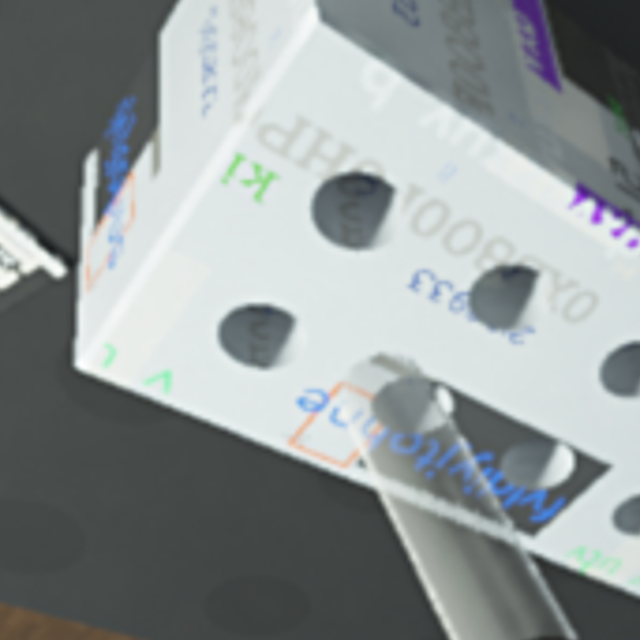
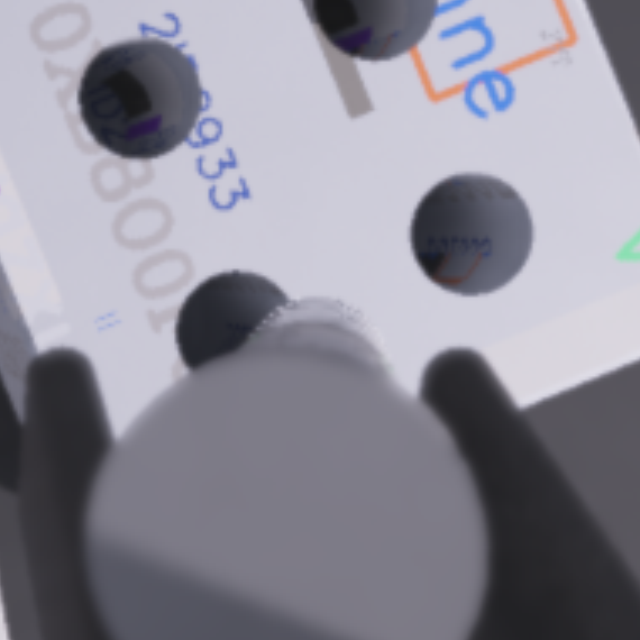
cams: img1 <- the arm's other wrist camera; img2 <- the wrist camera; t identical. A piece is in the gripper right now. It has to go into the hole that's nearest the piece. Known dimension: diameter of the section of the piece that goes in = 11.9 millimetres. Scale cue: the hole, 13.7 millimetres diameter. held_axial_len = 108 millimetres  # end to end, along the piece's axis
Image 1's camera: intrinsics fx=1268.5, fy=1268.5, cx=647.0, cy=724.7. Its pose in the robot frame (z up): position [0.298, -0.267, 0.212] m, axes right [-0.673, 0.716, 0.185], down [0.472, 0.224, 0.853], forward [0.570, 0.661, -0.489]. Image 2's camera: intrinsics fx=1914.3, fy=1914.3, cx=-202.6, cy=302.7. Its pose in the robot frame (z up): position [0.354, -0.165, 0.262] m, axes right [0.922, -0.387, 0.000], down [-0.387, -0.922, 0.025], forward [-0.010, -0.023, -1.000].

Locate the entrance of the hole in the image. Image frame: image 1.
(358, 212)
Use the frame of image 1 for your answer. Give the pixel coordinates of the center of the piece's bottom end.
(381, 389)
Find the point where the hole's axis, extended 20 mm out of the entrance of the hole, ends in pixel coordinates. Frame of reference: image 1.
(369, 308)
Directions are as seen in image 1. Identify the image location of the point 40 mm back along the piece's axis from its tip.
(489, 594)
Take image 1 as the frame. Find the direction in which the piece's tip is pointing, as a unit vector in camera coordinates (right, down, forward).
[-0.42, -0.72, 0.55]
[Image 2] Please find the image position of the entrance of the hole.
(237, 332)
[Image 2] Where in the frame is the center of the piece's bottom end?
(318, 360)
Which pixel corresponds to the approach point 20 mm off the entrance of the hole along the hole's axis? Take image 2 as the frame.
(283, 340)
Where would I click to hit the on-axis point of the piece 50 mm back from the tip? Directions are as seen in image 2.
(308, 409)
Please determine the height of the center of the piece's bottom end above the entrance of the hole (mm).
37.1 mm
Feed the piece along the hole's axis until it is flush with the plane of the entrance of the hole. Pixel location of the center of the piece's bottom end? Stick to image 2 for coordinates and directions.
(226, 342)
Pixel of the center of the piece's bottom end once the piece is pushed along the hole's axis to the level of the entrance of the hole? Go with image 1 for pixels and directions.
(360, 203)
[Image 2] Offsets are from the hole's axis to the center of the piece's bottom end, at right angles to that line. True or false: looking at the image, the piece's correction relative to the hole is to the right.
True
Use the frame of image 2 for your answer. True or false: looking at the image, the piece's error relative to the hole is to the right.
False
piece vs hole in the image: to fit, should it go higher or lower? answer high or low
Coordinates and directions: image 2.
high
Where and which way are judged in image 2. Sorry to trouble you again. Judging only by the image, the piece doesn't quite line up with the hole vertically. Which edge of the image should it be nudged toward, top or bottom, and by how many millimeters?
Top, 1.1 mm
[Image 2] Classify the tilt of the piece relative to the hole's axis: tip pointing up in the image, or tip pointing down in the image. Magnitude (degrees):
up, 1 degree
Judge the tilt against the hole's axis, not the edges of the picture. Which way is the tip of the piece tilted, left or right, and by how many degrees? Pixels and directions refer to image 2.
Right, 16 degrees
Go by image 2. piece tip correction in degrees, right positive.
-16
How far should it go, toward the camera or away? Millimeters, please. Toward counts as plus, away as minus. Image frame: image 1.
-1.5 mm
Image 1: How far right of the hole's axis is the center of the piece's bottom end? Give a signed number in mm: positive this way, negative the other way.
0.4
